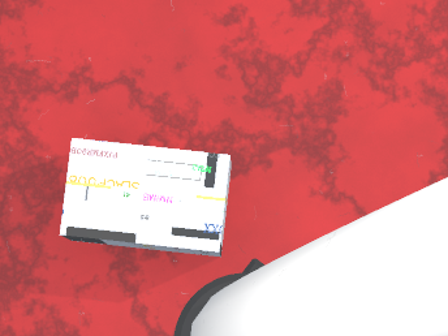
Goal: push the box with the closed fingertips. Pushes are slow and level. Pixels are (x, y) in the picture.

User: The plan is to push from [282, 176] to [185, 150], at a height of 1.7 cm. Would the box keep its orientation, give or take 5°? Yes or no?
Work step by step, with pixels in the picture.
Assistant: In the picture, it goes mostly left.
The center of mass is at [148, 198].
The push's line passes above the center of mass.
Pushing left, above the center of mass, turns it counterclockwise.
Answer: No
